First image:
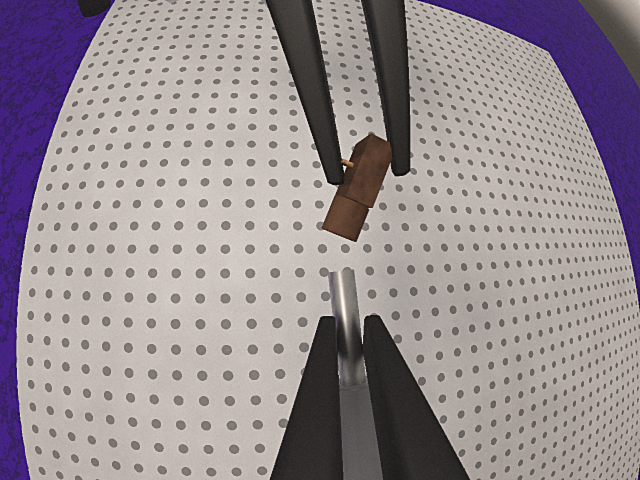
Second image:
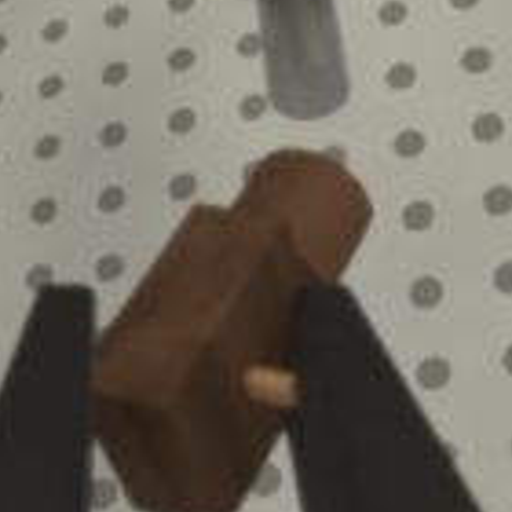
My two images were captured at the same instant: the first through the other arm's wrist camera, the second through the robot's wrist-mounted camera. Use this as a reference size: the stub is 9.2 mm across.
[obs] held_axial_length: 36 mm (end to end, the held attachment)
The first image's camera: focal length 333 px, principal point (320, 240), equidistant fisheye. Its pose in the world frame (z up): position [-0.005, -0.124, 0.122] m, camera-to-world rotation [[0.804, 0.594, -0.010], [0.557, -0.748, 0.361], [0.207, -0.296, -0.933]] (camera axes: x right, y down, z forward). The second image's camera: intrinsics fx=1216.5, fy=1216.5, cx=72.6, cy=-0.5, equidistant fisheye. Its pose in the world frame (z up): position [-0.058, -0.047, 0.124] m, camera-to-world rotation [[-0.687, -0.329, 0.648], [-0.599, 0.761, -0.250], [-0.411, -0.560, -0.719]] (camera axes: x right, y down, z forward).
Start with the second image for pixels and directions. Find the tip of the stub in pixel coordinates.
(309, 92)
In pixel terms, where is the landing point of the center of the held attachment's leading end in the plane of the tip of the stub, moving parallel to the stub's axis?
(302, 104)
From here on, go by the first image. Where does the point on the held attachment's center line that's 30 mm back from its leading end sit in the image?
(369, 158)
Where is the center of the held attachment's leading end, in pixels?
(338, 235)
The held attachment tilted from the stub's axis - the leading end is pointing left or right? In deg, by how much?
Left, 29 deg
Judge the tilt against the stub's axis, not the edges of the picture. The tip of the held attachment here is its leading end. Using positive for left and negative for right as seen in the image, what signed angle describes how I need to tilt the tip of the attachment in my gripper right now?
-29°
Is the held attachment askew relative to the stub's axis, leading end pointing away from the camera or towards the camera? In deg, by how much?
Away, 6 deg
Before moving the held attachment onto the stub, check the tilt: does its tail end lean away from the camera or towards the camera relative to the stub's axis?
Towards
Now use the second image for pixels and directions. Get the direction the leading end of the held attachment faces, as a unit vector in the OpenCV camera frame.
[0.52, -0.56, 0.65]
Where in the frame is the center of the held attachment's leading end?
(314, 195)
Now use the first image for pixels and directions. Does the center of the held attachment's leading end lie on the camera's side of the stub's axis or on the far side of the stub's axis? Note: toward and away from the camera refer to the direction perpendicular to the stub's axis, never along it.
Far side
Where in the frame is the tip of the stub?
(340, 271)
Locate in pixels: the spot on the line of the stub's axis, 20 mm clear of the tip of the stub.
(334, 214)
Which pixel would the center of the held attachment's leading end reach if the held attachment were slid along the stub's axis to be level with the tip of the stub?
(343, 271)
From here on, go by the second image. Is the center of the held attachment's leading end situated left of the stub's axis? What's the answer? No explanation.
Yes
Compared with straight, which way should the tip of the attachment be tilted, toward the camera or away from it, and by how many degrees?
Toward the camera, 10°
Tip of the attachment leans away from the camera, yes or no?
Yes
